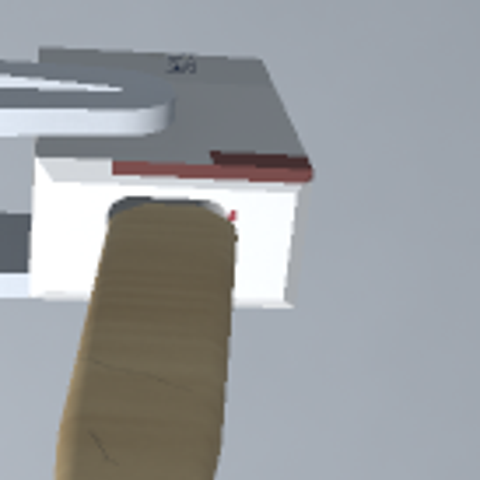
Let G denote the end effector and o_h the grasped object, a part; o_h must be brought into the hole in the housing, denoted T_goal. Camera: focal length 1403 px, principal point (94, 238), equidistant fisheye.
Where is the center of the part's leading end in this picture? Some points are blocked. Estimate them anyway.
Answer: (174, 216)
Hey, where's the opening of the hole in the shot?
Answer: (167, 220)
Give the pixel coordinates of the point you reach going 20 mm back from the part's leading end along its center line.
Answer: (160, 307)
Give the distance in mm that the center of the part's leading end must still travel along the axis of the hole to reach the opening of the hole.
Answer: 22.1 mm
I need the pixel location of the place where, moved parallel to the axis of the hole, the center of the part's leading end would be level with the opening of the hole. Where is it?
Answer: (160, 149)
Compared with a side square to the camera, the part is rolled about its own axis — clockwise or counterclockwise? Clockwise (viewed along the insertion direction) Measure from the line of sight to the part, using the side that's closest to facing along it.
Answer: Counterclockwise
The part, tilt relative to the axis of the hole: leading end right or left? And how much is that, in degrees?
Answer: 10° right
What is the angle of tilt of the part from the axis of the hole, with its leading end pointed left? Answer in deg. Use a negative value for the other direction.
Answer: -10
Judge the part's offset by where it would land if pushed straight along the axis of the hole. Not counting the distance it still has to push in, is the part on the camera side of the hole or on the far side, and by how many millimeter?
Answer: On the camera side, 10.3 mm.
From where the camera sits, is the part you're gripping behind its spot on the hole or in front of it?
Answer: In front
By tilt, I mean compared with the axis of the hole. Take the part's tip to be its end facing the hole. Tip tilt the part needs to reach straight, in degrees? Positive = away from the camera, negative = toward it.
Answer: +3°
